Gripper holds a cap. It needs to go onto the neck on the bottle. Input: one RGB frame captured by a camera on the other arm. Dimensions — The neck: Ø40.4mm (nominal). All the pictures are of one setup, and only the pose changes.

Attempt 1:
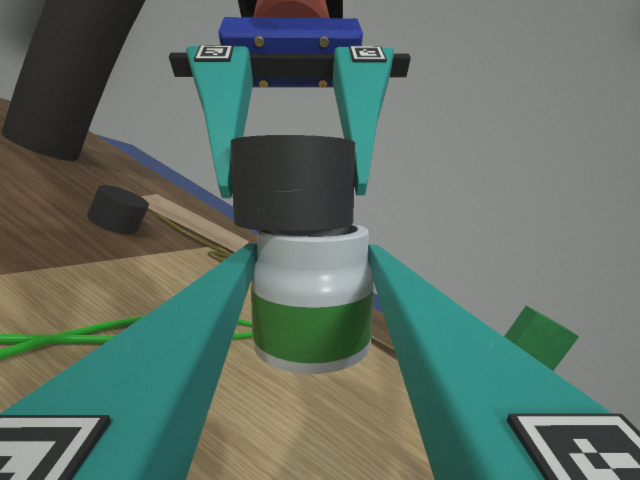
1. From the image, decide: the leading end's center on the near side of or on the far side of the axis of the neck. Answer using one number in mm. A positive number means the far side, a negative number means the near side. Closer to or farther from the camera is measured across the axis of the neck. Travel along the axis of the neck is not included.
4.5

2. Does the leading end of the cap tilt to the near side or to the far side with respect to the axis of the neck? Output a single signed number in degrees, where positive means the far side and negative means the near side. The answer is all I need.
-2
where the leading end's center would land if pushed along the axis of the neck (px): [294, 225]

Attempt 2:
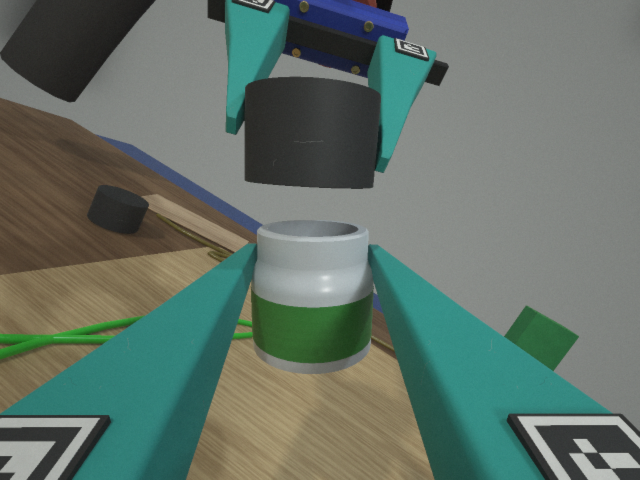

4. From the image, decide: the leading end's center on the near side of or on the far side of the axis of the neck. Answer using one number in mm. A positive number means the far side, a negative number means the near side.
-1.9

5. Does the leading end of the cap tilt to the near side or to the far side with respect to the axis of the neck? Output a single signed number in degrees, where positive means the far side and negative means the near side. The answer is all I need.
0
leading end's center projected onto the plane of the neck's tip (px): [309, 228]

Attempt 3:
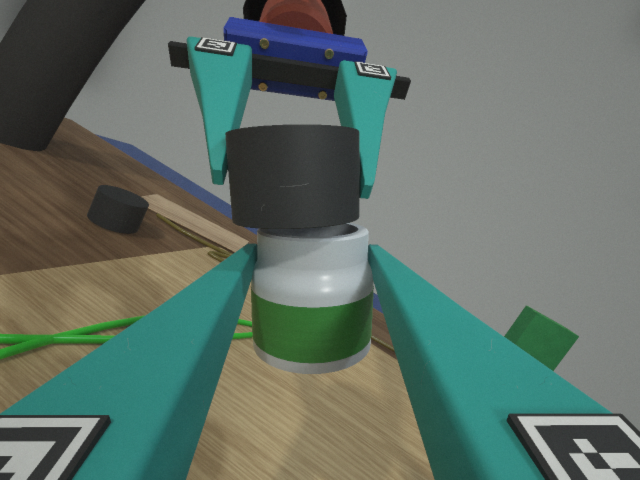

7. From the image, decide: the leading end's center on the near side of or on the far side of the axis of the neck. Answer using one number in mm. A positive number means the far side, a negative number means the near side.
-2.2

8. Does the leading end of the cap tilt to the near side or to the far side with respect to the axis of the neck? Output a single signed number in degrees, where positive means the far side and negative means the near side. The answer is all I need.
0
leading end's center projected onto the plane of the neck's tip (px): [296, 228]

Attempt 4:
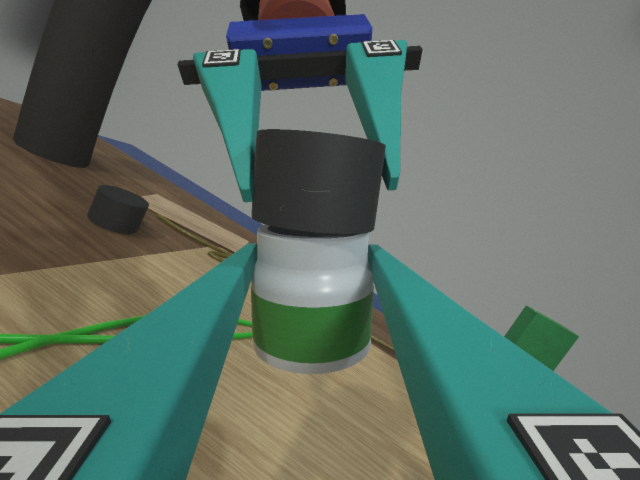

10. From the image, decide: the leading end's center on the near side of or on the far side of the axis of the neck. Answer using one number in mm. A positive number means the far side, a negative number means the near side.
0.1

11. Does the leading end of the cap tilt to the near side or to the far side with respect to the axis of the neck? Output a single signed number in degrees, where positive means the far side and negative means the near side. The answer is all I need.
0
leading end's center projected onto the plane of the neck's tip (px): [313, 227]
